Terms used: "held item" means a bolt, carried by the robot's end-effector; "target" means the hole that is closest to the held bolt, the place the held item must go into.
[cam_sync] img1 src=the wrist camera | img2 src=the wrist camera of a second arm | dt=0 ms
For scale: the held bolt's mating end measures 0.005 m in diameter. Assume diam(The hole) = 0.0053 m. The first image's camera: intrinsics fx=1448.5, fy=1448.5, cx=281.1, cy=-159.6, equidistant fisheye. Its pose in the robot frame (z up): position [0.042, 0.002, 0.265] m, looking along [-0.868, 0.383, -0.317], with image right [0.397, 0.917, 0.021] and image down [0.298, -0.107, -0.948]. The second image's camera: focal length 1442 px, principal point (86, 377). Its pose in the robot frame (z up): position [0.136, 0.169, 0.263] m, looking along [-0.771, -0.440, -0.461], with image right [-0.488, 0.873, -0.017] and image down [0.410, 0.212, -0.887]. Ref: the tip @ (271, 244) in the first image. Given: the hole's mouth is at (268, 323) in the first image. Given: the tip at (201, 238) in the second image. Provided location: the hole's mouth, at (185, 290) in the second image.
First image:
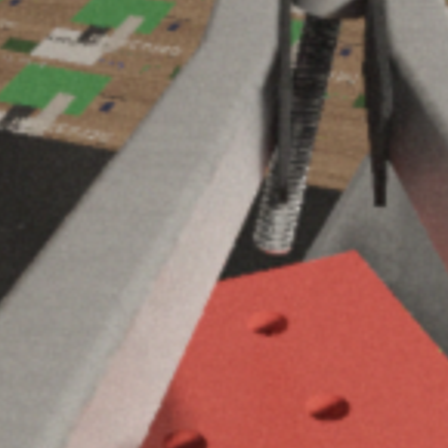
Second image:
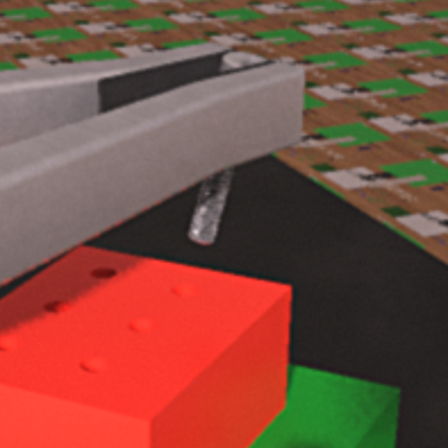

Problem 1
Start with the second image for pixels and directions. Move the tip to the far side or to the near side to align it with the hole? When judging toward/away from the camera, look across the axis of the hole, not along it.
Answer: near side

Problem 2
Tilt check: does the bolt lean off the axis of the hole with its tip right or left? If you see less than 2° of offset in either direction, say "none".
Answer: left

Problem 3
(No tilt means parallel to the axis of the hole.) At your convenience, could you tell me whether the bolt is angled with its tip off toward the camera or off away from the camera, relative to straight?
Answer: Away

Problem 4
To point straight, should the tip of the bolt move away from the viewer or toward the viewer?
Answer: toward
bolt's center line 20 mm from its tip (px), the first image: (304, 99)
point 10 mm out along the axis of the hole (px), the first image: (270, 259)
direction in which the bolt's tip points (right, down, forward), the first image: [-0.20, 0.96, 0.18]
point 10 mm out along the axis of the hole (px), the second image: (186, 241)
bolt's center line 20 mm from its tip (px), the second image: (227, 140)
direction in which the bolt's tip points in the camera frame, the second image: [-0.20, 0.84, 0.51]
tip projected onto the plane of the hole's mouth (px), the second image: (200, 285)
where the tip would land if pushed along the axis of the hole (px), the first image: (269, 306)
